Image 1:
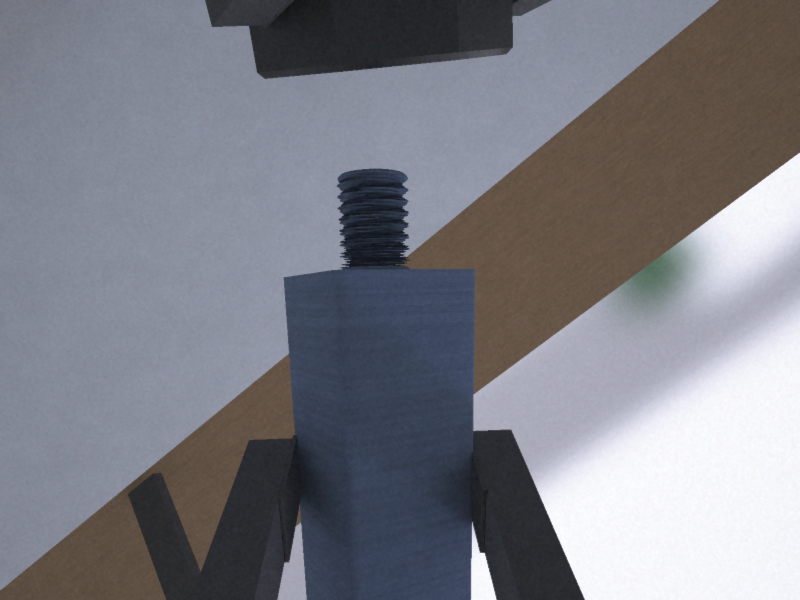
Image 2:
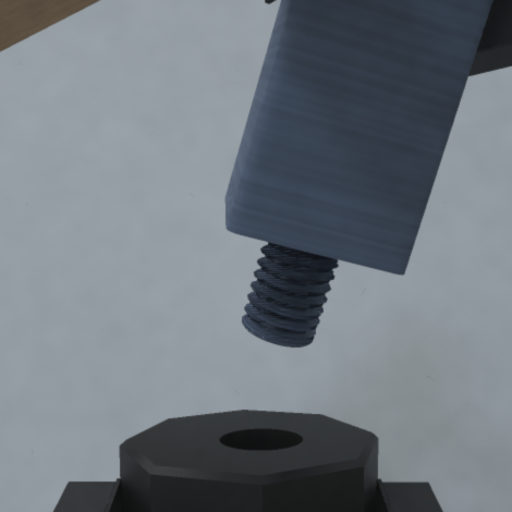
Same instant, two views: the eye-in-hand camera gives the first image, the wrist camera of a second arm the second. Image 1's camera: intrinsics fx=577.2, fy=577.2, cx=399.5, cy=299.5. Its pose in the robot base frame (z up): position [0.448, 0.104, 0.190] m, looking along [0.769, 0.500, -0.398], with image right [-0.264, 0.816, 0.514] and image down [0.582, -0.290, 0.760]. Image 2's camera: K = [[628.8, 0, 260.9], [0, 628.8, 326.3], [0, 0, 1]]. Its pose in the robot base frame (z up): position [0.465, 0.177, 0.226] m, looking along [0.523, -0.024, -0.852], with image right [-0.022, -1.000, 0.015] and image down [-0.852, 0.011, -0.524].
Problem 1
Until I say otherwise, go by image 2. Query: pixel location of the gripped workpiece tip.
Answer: (277, 331)

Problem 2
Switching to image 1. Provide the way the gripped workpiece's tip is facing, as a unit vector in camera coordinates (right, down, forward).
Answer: [-0.03, -1.00, 0.00]

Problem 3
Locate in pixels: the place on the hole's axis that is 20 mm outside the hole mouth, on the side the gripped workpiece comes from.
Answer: (389, 164)

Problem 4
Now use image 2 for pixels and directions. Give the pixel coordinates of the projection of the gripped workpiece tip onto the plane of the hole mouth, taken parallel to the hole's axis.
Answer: (277, 436)

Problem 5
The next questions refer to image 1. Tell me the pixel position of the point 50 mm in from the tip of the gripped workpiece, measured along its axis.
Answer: (379, 401)

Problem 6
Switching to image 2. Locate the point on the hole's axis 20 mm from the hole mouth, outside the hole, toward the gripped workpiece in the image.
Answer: (260, 342)

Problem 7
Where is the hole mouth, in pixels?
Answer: (261, 438)

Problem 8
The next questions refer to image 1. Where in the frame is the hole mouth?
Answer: (380, 66)

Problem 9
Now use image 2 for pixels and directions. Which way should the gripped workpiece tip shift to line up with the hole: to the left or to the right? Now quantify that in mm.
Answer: Left, 3 mm

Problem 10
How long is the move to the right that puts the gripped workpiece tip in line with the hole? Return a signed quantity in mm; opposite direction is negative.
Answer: -3

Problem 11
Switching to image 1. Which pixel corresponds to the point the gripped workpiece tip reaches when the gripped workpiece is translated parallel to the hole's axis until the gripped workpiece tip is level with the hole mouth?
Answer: (360, 68)

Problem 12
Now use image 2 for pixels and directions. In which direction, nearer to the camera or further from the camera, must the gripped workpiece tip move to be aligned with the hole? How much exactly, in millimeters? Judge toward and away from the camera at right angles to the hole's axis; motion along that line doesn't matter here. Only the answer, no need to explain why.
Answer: Nearer, 2 mm

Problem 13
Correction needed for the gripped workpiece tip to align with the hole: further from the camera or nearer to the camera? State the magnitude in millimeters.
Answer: Nearer, 2 mm

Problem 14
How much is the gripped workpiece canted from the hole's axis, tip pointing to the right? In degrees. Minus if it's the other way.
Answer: -16

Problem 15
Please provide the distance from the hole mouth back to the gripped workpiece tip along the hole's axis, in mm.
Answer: 22 mm

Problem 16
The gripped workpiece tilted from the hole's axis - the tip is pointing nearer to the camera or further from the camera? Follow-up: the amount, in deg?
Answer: Further, 16 deg

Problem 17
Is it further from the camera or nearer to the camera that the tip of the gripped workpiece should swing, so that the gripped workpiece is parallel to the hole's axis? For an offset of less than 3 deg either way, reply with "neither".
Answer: Nearer

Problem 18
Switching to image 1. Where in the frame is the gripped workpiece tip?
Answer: (372, 176)

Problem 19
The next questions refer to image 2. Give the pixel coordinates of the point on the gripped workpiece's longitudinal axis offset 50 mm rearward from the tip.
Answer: (352, 81)
